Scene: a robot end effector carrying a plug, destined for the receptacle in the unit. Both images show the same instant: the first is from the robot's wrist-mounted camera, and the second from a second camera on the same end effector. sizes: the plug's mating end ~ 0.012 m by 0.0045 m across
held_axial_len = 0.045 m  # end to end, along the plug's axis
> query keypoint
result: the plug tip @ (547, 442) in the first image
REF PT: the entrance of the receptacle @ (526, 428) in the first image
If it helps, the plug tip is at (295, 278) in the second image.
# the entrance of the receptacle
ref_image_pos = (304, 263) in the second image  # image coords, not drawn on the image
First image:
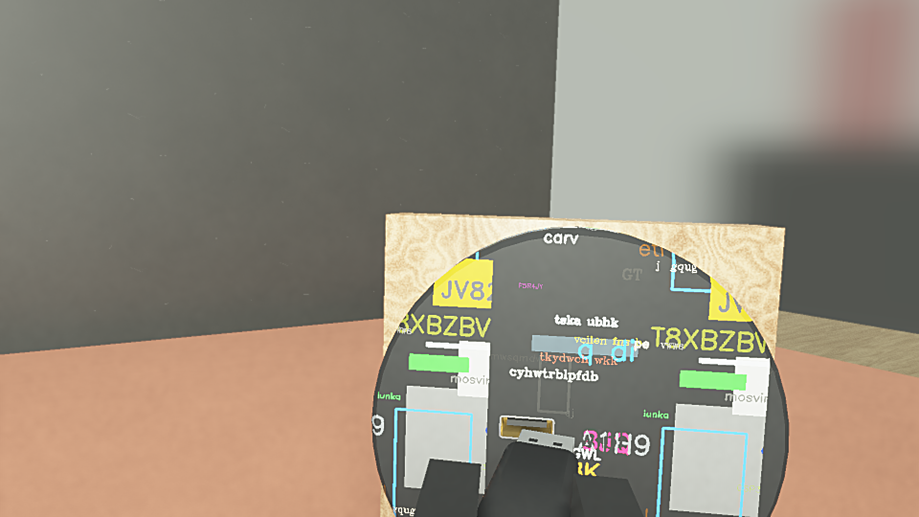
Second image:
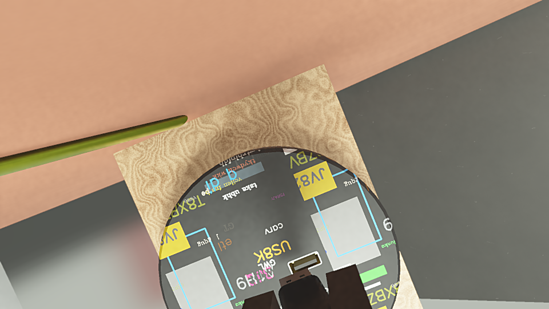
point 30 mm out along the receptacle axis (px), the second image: (310, 296)
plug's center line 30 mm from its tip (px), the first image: (528, 504)
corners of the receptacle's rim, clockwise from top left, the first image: (501, 416), (553, 420), (552, 440), (500, 436)
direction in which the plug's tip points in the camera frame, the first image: [0.25, -0.09, 0.97]
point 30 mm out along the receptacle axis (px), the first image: (523, 483)
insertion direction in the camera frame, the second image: [0.02, -0.07, 1.00]
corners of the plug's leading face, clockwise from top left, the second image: (278, 279), (307, 267), (311, 278), (282, 290)
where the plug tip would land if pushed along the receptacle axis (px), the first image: (546, 427)
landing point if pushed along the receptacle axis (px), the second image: (294, 269)
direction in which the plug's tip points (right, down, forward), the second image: [-0.10, -0.02, 1.00]
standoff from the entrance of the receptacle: 10 mm
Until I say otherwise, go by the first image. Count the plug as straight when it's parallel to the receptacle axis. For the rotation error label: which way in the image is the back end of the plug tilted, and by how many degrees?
Left, 7°
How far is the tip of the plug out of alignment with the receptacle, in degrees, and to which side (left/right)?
7 degrees, right
